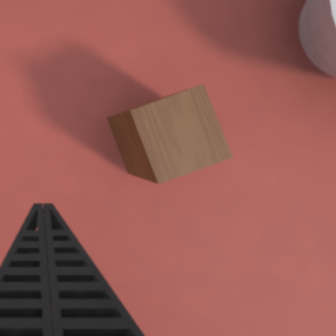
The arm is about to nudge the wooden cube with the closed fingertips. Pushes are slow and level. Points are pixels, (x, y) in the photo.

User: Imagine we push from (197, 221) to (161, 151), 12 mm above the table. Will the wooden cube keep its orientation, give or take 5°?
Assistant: Yes.
